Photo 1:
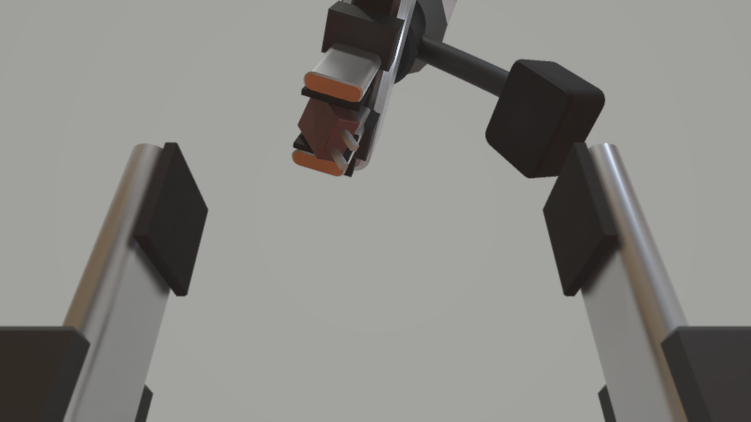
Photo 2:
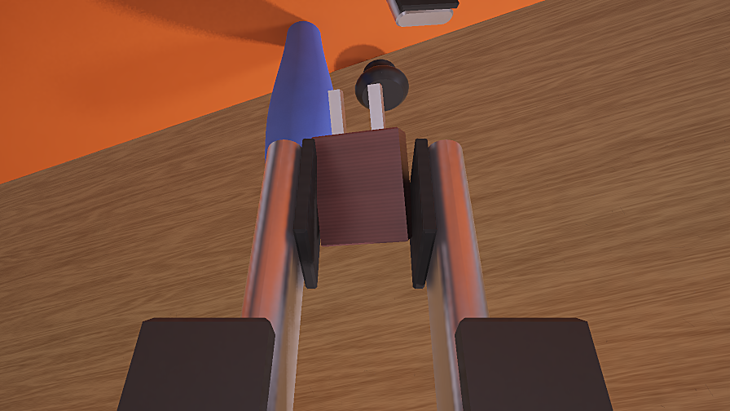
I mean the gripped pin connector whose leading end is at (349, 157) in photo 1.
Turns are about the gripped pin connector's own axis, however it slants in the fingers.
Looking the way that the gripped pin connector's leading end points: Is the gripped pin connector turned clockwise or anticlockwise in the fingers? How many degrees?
13.3° anticlockwise
